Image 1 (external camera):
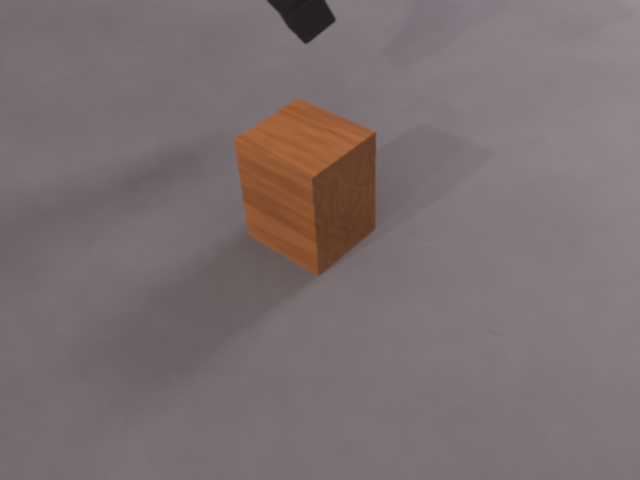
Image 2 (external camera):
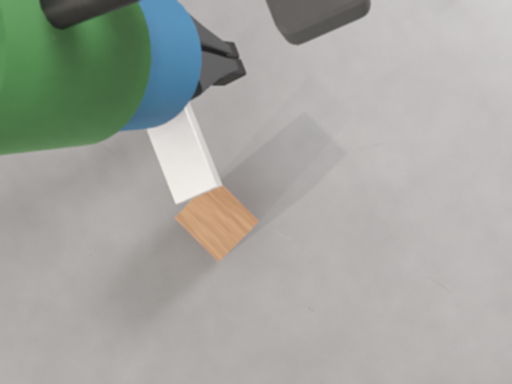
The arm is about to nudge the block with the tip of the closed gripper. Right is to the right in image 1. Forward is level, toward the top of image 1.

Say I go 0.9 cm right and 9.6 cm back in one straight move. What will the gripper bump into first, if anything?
The block
